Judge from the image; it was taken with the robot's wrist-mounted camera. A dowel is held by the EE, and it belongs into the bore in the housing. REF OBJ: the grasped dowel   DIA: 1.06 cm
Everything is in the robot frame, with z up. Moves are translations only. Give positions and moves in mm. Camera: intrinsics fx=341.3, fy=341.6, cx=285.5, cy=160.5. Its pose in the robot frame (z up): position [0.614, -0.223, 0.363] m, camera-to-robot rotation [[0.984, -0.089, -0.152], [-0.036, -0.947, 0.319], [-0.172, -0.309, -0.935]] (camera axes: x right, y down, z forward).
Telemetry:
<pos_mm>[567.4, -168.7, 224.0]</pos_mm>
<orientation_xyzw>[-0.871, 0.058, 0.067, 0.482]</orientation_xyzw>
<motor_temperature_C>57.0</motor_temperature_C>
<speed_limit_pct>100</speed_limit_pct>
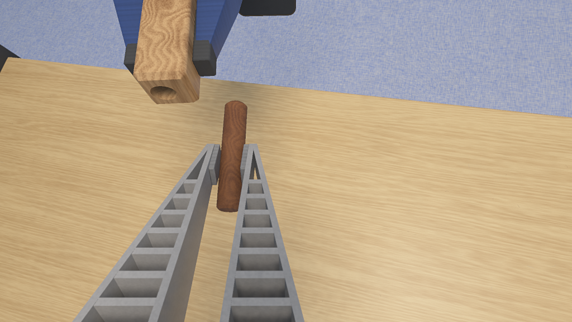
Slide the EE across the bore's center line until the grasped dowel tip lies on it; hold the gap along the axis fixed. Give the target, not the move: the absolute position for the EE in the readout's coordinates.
[535.2, -168.6, 233.6]
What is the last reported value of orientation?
[-0.871, 0.058, 0.067, 0.482]
